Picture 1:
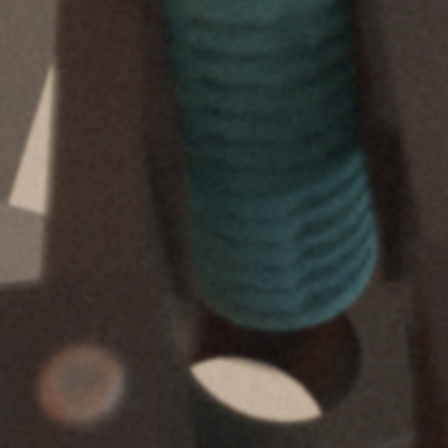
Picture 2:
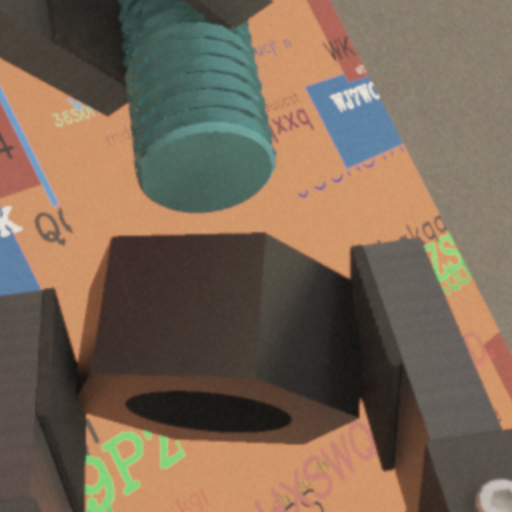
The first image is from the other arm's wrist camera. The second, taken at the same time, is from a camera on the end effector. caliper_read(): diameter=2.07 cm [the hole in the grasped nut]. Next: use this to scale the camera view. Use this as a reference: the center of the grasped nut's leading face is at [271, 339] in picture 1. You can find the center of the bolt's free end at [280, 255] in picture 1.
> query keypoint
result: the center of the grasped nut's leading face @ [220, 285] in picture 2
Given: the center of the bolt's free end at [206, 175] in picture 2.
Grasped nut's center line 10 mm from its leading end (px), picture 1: [254, 394]
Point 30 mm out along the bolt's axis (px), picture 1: [297, 428]
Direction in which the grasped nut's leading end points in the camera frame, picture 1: [0.17, -0.82, -0.55]
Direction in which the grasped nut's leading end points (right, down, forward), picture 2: [0.09, -0.91, 0.40]
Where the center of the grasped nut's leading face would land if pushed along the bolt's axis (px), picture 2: [206, 187]
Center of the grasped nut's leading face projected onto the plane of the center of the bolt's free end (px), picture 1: [260, 241]
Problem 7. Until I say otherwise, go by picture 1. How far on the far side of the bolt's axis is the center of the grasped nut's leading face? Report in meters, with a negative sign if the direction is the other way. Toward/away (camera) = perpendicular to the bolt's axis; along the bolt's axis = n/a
+0.002
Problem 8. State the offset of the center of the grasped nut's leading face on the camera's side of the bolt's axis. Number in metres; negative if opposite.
-0.002
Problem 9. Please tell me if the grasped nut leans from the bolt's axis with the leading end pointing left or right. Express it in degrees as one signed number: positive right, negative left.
+15.4
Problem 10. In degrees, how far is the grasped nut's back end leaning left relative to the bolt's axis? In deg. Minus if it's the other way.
+15.4
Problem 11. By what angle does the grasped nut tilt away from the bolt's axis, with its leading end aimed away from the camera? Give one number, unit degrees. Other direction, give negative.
+0.6
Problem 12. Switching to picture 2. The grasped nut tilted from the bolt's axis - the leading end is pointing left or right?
Right
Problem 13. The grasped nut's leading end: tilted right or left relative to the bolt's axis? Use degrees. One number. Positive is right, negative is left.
+13.1
